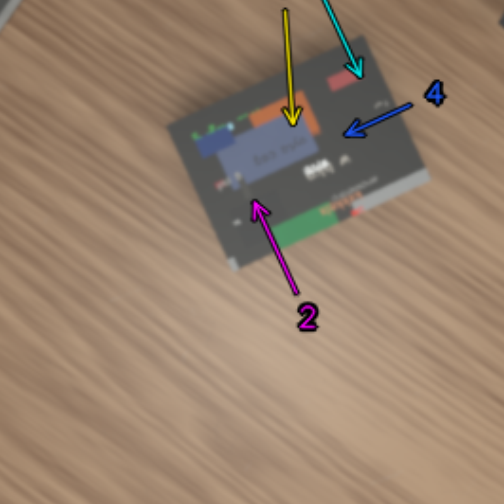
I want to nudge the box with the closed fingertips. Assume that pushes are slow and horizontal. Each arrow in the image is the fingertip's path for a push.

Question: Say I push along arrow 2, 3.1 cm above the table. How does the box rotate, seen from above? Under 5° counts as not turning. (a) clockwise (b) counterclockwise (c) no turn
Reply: a

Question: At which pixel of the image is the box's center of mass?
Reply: [295, 154]

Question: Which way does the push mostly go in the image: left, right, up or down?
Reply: up

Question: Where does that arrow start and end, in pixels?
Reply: From [296, 293] to [254, 202]
